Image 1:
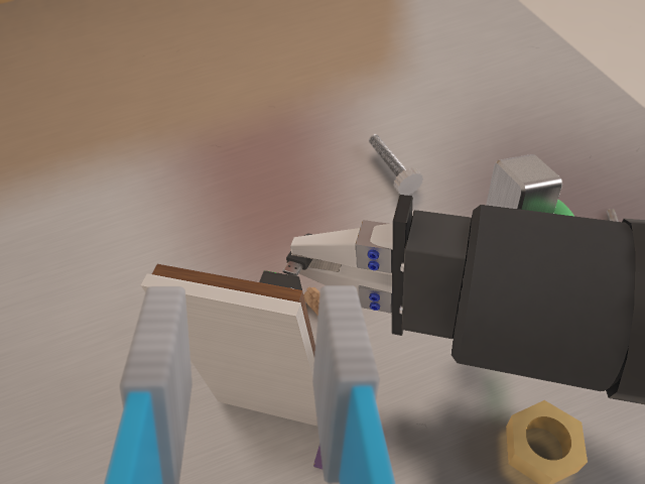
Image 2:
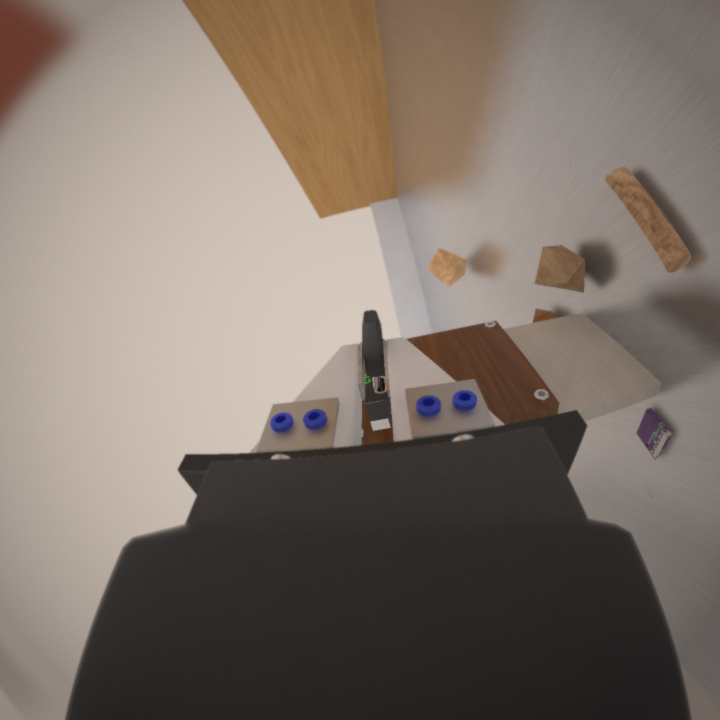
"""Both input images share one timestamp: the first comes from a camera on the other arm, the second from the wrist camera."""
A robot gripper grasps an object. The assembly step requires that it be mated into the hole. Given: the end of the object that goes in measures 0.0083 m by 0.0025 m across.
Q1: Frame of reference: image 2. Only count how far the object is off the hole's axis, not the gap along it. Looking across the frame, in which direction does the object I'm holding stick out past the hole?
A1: To the left.
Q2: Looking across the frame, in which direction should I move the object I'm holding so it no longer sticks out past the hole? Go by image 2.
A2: To the right.
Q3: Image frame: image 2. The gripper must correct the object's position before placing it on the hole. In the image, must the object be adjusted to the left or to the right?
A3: To the right
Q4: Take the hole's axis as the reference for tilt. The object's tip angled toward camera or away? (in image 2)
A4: away
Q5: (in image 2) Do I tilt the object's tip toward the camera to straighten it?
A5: Yes.
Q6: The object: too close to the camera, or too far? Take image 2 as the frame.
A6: Too close
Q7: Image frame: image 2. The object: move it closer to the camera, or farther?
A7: Farther
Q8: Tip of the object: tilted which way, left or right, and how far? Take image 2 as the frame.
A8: 7.1° to the left
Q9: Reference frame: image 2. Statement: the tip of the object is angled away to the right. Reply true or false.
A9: false
